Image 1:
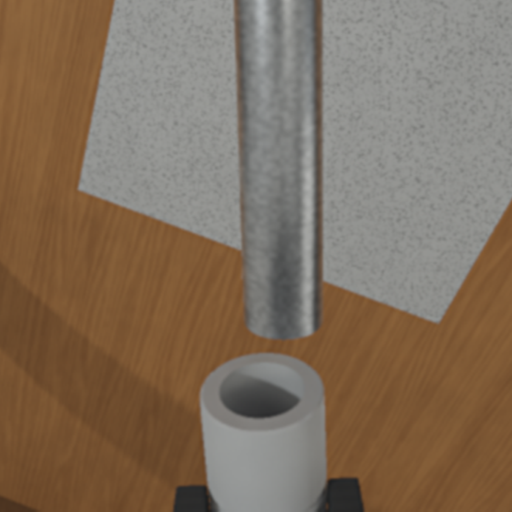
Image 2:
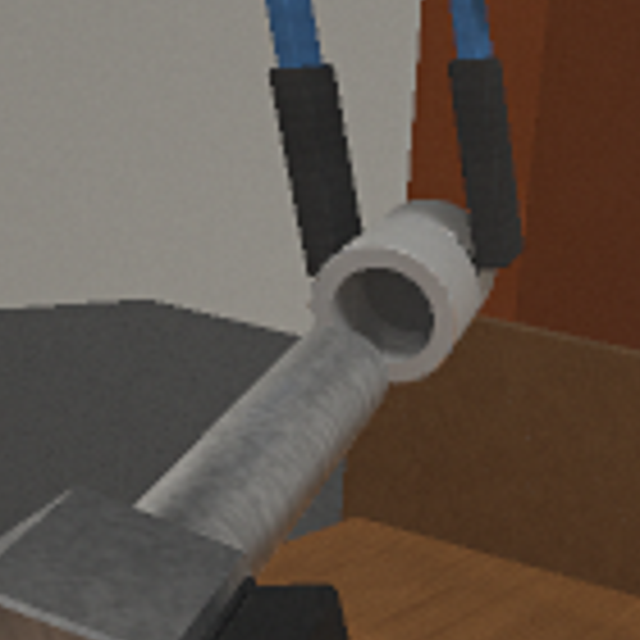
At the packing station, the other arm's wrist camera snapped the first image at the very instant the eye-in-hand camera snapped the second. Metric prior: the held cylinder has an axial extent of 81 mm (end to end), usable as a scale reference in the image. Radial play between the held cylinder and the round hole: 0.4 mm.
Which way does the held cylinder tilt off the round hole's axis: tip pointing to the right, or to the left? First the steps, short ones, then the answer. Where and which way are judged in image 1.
Tip at (283, 318)
50 mm back along its center line: (278, 35)
If it were straight, that would be at (269, 37)
The difference has a component of 9.4 px to the right
At about 6.35 px/mm, that's 9.4 / 6.35 = 1.5 mm
Its rear end leans asin(1.5 / 50) = 2° that way, so its tip points to the left
Final answer: left

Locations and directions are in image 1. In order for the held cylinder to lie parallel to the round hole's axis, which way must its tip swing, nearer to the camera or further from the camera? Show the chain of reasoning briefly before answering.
If it were straight, the held cylinder would be seen about 58° from end-on
It's seen about 61° from end-on
Its rear end leans 61 - 58 = 3° further from the camera, so its tip points nearer to the camera
Final answer: further

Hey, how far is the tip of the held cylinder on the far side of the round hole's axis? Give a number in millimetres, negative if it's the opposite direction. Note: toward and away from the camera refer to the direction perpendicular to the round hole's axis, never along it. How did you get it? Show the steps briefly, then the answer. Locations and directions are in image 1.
Image 1: tip at (283, 318), round hole at (261, 388)
Image 2: tip at (339, 373), round hole at (382, 316)
Let g be the gap along the axis, d the offset away from image 1's camera, and s the offset to the right in image 1
s ≈ 4.5 mm
In image 1 it looks 11.4 mm out along the axis: 0.79 g + 0.61 d - 0.01 s = 11.4
In image 2 it looks 0.8 mm across the axis (right is positive): 0.75 d - 0.66 s = 0.8
Solving: g = 10.6 mm, d = 5.0 mm
Final answer: 5.0
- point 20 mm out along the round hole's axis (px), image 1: (255, 287)
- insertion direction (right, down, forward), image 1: [0.05, 0.96, 0.29]
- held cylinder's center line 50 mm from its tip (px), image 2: (192, 549)
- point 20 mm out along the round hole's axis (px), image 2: (344, 358)
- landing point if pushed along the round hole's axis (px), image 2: (359, 350)
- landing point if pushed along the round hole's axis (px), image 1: (286, 369)

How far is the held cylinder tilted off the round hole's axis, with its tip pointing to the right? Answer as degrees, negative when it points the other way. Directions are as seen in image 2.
2

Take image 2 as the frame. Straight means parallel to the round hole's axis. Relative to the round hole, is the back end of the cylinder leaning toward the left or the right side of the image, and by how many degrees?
Toward the left side, 2 degrees
